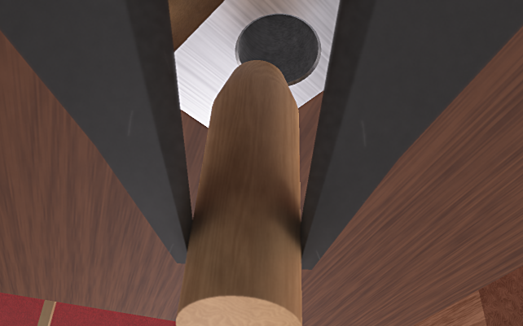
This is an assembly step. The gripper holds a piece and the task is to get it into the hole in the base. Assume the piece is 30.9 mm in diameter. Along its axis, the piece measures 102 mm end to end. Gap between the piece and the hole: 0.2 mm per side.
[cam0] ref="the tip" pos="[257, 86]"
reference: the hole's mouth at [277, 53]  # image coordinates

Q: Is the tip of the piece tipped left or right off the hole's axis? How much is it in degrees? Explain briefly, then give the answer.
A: Tip at [257, 86]
50 mm back along its center line: [250, 179]
If it were straight, that would be at [251, 191]
The difference has a component of 1.9 px left
At about 3.15 px/mm, that's 1.9 / 3.15 = 0.6 mm
Its back end leans asin(0.6 / 50) = 1° that way, so its tip points right
=> Right, 1°
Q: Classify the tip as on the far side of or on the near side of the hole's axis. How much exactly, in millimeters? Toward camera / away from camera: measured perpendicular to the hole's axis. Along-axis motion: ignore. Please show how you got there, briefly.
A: Tip at [257, 86], hole at [277, 53]
Gap along the axis ≈ 15.9 mm
Pushed straight in, it lands at [258, 58]
Its miss has a component of 5.8 px to the far side
Scale that way ≈ 2.19 px/mm
Offset = 5.8 / 2.19 = 2.6 mm
=> Far side, 2.6 mm
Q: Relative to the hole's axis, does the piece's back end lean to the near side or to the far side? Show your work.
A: If it were straight, the piece would be seen about 40° from end-on
It's seen about 34° from end-on
Its back end leans 40 - 34 = 6° to the near side, so its tip points to the far side
=> Near side
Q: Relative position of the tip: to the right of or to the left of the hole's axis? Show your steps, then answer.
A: Tip at [257, 86], hole at [277, 53]
Gap along the axis ≈ 15.9 mm
Pushed straight in, it lands at [258, 58]
Its miss has a component of 19.1 px left
Scale that way ≈ 2.56 px/mm
Offset = 19.1 / 2.56 = 7.5 mm
=> Left
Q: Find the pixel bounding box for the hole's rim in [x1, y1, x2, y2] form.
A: [237, 16, 318, 85]
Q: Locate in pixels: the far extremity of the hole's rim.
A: [276, 85]
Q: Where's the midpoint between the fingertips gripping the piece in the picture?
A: [245, 253]
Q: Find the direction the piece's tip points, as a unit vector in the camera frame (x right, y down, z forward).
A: [0.06, -0.79, 0.61]
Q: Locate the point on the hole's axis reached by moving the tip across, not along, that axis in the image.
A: [277, 80]
